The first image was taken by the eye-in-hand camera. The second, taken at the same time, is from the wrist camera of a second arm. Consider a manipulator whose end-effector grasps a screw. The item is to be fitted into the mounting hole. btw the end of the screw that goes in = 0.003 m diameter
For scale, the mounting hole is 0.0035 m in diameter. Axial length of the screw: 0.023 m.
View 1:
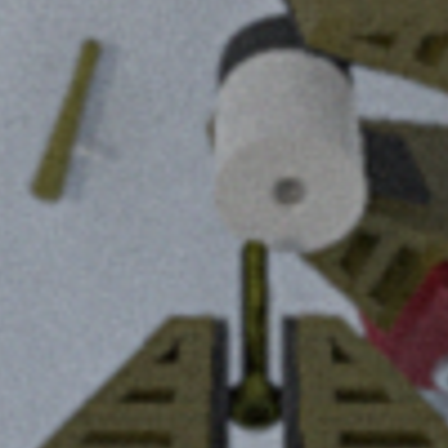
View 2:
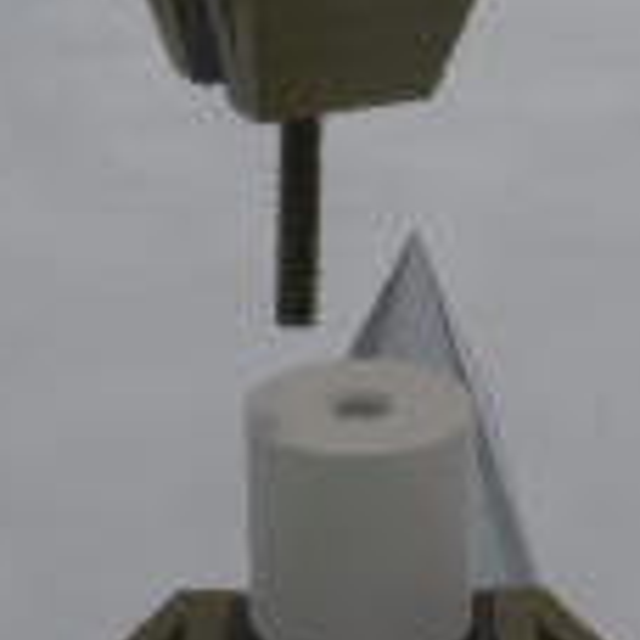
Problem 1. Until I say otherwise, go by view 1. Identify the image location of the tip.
x=254, y=250

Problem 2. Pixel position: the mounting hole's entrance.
x=289, y=195

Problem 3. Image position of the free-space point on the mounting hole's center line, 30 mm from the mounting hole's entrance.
x=297, y=413

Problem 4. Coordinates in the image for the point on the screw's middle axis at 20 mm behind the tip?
x=255, y=387

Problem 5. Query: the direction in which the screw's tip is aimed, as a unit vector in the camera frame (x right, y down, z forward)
[0.03, -0.50, 0.87]

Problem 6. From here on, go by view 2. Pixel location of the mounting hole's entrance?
x=359, y=404

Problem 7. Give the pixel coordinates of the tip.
x=295, y=322

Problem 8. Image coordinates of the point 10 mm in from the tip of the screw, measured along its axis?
x=299, y=177

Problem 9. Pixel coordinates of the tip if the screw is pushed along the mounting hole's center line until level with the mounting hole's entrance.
x=297, y=392

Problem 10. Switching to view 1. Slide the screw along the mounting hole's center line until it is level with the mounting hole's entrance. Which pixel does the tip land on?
x=254, y=218

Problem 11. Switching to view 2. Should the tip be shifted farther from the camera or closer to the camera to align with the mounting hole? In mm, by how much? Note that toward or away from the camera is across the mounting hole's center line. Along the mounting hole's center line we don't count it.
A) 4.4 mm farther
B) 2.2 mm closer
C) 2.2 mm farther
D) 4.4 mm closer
B

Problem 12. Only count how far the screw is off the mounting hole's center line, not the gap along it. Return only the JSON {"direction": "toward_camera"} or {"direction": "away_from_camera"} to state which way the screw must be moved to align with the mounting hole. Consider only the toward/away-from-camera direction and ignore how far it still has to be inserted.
{"direction": "toward_camera"}
